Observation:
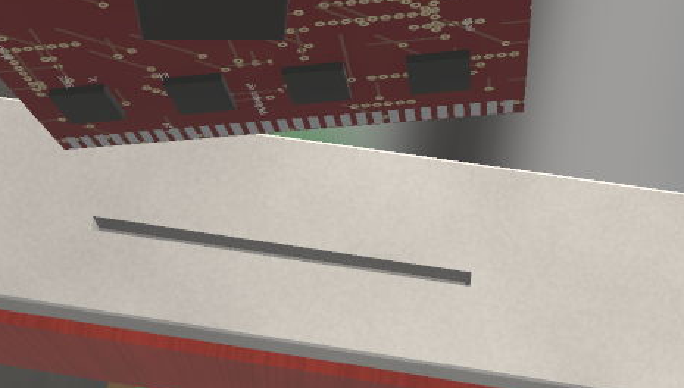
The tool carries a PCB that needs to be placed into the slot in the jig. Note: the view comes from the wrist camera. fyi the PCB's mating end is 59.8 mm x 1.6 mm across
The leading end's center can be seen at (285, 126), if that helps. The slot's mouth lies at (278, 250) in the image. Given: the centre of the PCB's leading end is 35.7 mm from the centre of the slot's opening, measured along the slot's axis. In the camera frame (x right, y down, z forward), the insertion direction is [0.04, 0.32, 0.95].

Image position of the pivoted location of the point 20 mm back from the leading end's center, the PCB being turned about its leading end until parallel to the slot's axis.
(285, 56)
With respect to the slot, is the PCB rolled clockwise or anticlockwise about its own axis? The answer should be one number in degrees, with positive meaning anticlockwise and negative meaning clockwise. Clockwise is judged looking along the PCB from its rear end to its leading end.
10
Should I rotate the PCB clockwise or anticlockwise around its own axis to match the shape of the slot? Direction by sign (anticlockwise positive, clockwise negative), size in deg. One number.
-10
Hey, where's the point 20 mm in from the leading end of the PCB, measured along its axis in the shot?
(256, 55)
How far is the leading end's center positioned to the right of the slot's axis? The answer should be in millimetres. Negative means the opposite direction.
1.2
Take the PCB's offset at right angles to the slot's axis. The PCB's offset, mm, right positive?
1.2 mm
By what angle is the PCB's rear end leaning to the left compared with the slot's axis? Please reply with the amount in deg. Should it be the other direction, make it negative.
9
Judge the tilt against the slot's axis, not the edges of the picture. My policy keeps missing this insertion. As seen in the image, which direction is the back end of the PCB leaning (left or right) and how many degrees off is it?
Left, 9 degrees
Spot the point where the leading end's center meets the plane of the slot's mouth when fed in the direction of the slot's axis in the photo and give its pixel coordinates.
(285, 215)
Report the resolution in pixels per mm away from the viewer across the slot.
6.1
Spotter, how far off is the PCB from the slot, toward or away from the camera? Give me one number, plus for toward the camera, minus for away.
-5.8 mm
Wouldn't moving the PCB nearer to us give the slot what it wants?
Yes
